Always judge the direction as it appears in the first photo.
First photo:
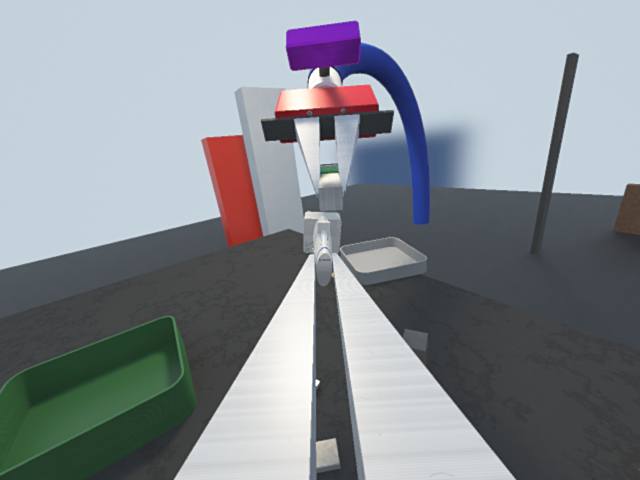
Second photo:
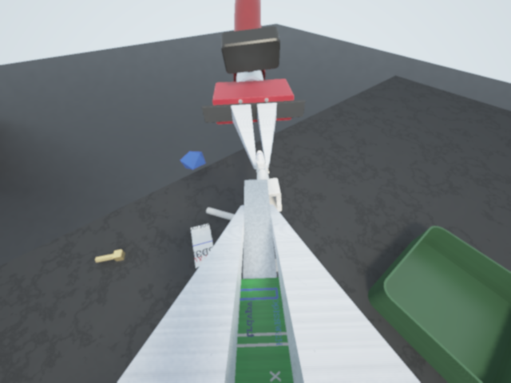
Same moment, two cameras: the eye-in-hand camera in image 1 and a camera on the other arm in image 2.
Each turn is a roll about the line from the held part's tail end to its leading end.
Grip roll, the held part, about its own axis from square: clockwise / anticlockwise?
Clockwise
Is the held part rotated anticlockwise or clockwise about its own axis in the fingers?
Clockwise
